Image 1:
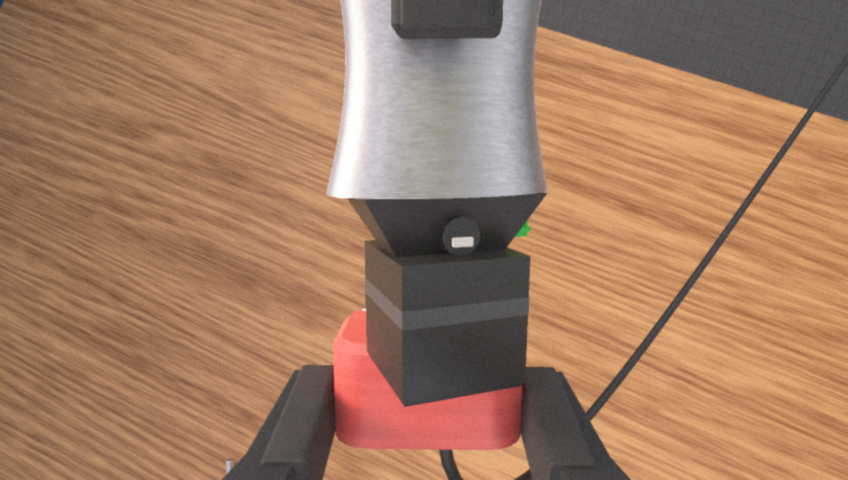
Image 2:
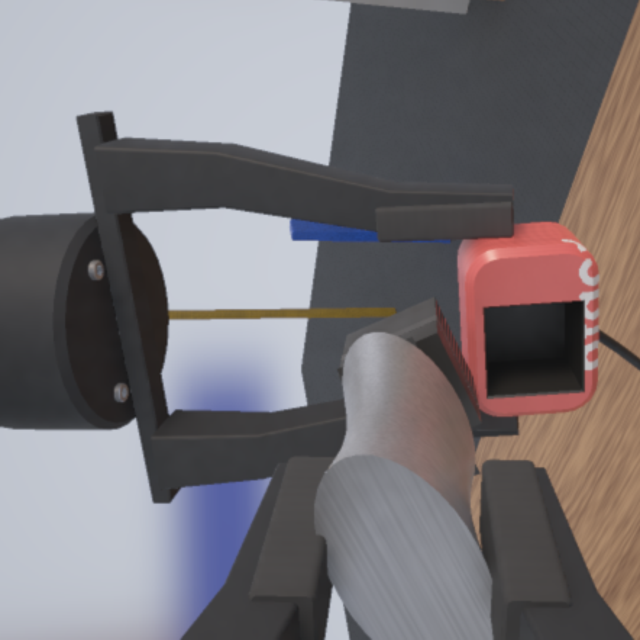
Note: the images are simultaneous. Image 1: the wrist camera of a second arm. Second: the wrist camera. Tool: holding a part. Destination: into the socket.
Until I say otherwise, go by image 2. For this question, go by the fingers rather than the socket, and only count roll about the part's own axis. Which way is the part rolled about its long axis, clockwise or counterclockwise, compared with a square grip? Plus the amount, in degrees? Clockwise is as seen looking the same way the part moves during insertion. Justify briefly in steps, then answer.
Across its leading end, its midline runs from (370, 372) to (452, 337)
Square in the fingers, that would run from (365, 354) to (456, 355)
So it's rolled about 26° counterclockwise
=> counterclockwise, 26 deg
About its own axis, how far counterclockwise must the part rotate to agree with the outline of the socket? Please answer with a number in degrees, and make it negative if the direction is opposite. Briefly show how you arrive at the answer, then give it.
Across its leading end, its midline runs from (370, 372) to (452, 337)
Matched to the socket, that would run from (366, 357) to (456, 352)
So it's rolled about 21° counterclockwise
=> -21
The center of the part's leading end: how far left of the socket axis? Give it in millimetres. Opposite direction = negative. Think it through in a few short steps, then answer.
Leading end at (410, 354), socket at (534, 350)
Gap along the axis ≈ 0.5 mm
Pushed straight in, it lands at (410, 354)
Its miss has a component of 121.0 px left
Scale that way ≈ 4.36 px/mm
Offset = 121.0 / 4.36 = 27.8 mm
=> 27.8
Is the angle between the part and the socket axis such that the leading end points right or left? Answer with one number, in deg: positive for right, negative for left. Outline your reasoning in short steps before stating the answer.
Leading end at (410, 354)
50 mm back along its center line: (409, 472)
If it were straight, that would be at (417, 472)
The difference has a component of 8.0 px left
At about 5.9 px/mm, that's 8.0 / 5.9 = 1.4 mm
Its back end leans asin(1.4 / 50) = 2° that way, so its leading end points right
=> 2
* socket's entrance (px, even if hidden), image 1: (443, 324)
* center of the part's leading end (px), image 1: (440, 370)
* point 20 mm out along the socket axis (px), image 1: (444, 239)
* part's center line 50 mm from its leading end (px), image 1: (443, 83)
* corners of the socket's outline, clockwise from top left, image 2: (485, 308), (583, 302), (582, 390), (488, 397)
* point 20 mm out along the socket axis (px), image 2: (551, 388)
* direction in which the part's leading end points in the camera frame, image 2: [0.03, -0.32, 0.95]
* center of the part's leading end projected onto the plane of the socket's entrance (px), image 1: (440, 373)
